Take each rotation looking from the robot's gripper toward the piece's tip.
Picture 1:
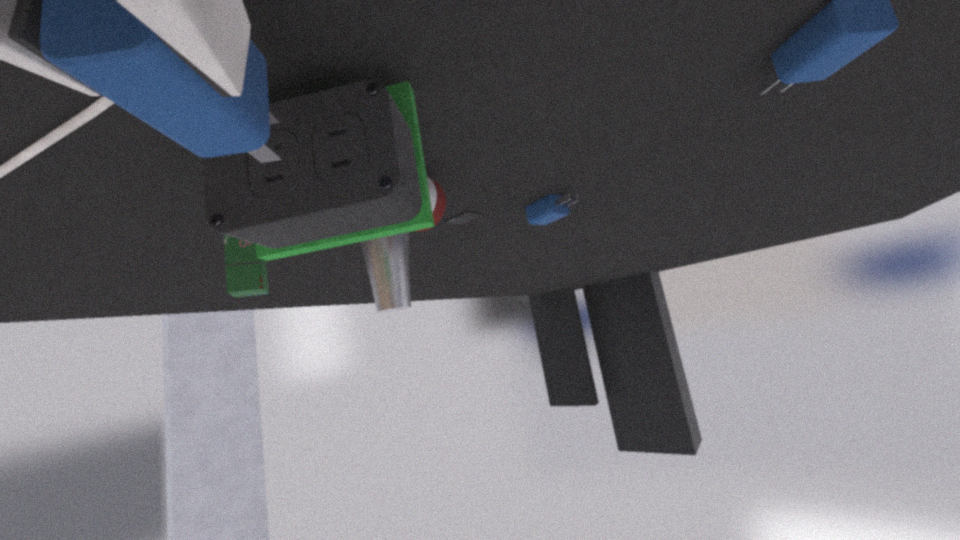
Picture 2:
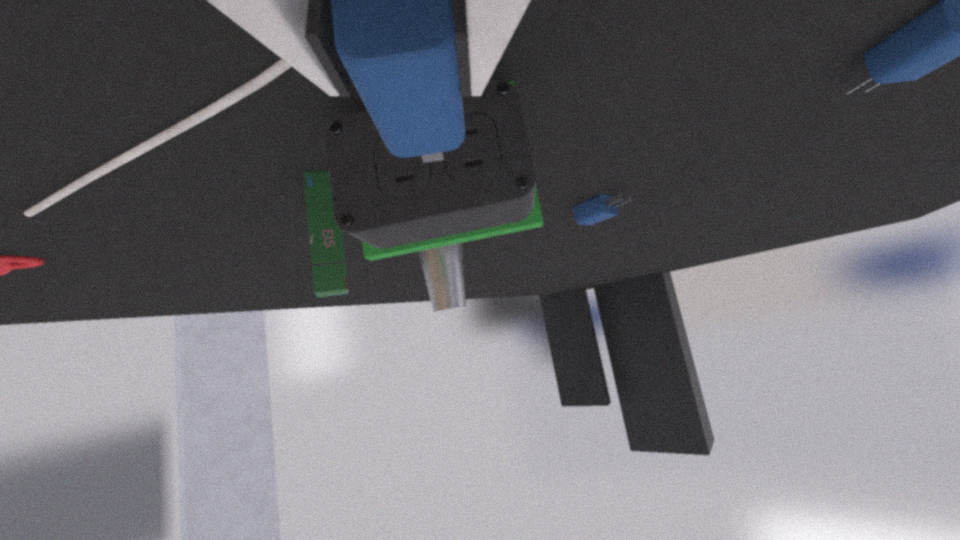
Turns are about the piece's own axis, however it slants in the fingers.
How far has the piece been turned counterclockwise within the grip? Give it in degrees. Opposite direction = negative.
9
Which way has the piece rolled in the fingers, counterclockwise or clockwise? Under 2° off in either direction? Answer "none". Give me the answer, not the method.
counterclockwise
